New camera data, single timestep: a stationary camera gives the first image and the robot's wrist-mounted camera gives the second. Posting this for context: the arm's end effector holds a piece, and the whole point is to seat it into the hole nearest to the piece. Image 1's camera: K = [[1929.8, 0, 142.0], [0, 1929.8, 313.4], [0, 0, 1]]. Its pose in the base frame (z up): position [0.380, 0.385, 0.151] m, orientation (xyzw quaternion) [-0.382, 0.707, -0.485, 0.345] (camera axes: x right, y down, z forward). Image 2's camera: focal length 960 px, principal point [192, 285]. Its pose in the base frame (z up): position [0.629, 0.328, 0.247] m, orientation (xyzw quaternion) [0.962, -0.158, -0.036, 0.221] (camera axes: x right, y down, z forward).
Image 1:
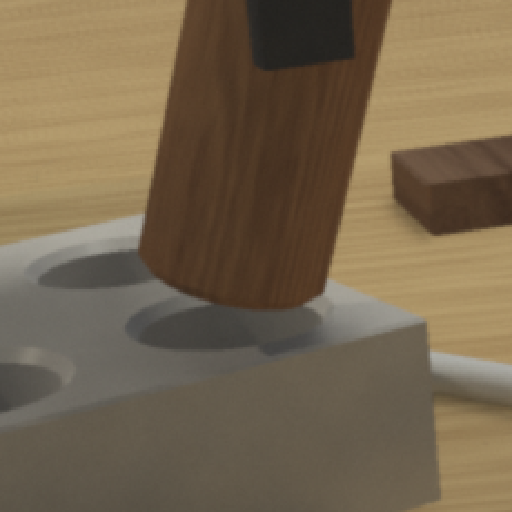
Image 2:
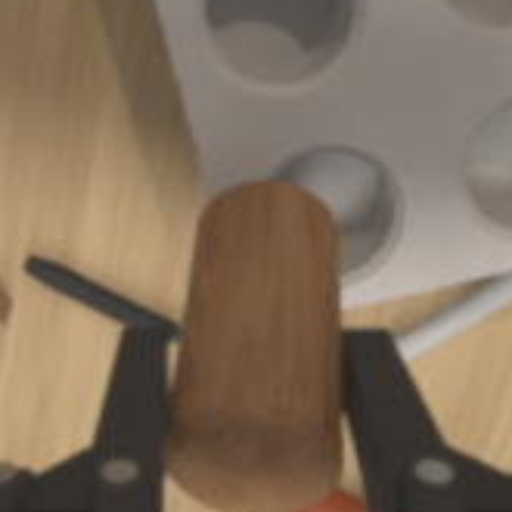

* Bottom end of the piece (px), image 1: [229, 279]
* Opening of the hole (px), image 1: [228, 316]
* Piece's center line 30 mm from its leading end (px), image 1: [271, 83]
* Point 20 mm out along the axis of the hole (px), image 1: [215, 191]
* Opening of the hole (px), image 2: [326, 220]
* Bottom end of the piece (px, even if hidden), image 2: [267, 231]
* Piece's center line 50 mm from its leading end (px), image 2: [254, 428]
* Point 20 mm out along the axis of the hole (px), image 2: [340, 260]
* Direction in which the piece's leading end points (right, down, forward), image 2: [0.10, -0.67, 0.73]
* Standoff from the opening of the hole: 10 mm
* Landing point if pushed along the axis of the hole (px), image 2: [264, 213]
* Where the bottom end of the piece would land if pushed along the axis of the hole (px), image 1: [235, 341]
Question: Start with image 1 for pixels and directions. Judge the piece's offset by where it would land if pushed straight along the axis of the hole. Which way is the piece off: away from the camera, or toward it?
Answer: toward
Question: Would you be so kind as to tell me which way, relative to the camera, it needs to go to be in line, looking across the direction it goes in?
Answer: Away from the camera
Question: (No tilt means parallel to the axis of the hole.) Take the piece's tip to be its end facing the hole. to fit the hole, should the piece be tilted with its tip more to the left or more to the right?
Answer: right
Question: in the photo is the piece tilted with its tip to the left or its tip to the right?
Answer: left
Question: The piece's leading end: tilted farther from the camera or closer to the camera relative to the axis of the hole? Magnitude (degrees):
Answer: Farther, 3°
